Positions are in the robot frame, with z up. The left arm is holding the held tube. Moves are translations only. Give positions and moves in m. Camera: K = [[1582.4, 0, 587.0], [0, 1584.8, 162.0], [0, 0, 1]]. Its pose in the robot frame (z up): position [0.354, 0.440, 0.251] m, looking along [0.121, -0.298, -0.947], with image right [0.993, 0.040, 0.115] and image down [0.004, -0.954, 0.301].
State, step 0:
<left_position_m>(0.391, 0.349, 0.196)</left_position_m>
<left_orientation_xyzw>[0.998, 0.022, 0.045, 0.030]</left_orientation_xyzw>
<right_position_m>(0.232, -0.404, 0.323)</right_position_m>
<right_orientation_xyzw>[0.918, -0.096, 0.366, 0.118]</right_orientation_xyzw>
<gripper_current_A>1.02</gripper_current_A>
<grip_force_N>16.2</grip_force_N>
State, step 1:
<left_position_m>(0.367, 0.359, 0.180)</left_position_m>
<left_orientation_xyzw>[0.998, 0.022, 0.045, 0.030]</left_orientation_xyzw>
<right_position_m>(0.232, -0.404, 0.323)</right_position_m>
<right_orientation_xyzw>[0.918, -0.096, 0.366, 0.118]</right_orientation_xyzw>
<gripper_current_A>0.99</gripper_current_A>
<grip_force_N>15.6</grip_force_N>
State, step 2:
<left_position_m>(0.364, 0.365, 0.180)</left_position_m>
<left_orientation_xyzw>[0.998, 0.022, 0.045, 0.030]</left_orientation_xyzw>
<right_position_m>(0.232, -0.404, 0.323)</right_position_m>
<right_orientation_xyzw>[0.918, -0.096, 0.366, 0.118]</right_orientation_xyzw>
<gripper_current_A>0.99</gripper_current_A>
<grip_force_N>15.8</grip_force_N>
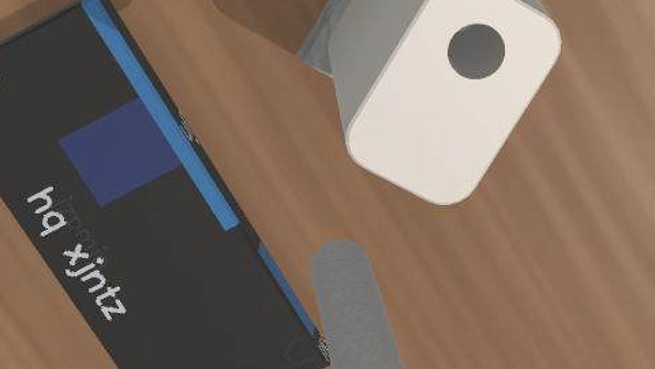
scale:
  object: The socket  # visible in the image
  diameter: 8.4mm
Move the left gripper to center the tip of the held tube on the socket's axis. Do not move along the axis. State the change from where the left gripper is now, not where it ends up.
(0.021, 0.019, -0.001)

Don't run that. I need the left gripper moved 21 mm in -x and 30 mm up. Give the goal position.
(0.343, 0.365, 0.210)
